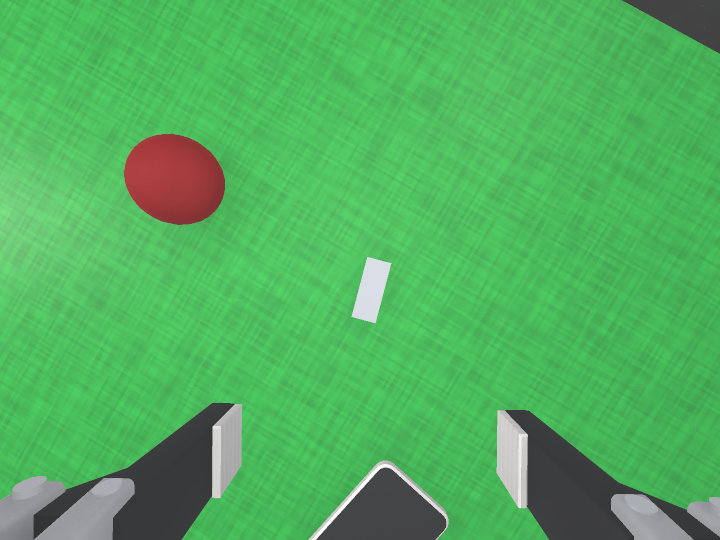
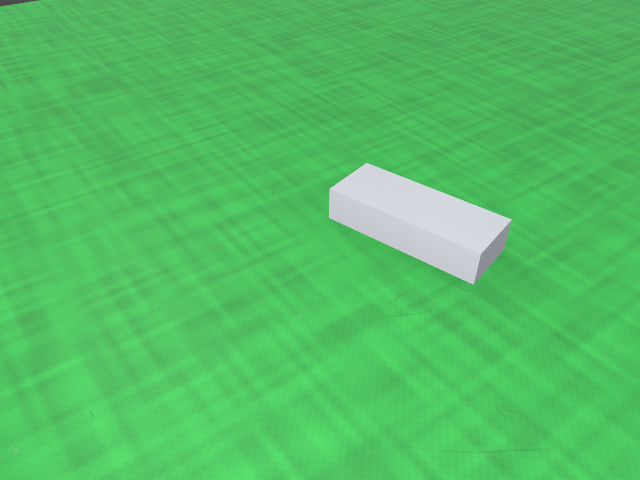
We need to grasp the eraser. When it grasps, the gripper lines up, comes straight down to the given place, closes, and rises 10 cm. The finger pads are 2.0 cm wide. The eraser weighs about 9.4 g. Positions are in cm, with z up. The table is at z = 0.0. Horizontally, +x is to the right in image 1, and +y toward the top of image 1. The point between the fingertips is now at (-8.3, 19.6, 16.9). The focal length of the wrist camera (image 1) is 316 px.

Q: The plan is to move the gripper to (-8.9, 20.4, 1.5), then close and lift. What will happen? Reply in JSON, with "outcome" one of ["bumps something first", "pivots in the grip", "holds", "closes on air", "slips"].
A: {"outcome": "closes on air"}
